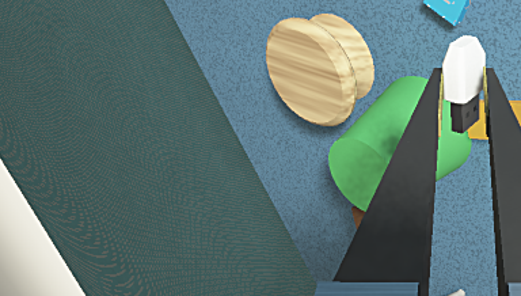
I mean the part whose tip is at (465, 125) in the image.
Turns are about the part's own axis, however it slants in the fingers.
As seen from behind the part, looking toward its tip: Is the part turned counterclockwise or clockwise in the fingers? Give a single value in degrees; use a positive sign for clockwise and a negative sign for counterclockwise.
+30.4
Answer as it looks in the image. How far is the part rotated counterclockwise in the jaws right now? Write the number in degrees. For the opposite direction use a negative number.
-30.4
